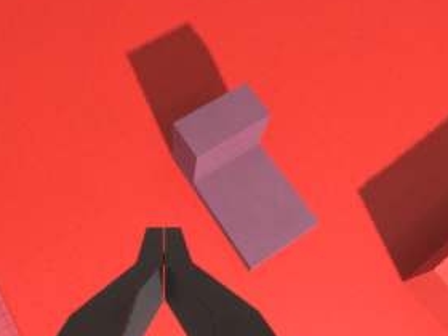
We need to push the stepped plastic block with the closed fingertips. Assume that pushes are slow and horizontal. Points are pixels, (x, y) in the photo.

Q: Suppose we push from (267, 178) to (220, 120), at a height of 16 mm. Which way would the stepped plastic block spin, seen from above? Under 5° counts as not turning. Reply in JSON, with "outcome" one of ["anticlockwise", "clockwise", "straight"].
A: {"outcome": "anticlockwise"}
